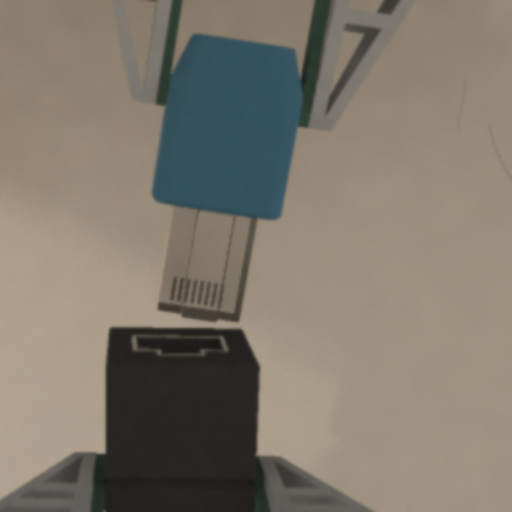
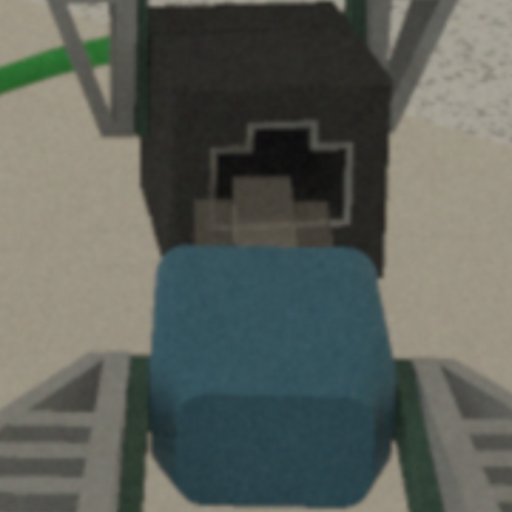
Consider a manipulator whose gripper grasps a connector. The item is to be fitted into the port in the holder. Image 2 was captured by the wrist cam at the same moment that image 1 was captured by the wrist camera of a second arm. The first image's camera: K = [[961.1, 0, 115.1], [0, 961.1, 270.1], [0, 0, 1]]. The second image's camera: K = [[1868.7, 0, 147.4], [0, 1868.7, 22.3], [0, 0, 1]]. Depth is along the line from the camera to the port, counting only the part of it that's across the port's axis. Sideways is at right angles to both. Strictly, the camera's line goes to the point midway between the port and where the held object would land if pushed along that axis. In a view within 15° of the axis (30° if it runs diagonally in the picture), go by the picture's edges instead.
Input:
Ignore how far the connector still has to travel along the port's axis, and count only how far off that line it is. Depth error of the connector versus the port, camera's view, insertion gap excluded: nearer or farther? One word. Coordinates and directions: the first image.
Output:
farther
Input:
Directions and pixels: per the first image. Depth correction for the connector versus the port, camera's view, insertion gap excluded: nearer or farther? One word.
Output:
nearer
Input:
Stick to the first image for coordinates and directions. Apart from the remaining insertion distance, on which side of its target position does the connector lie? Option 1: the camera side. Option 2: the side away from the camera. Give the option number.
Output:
2
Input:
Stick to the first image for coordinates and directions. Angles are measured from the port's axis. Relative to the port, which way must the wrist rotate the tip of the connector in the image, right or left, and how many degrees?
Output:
Right, 8 degrees
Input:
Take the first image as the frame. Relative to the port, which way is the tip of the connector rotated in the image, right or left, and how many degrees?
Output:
Left, 8 degrees
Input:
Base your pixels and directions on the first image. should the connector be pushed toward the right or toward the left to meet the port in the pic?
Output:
toward the left
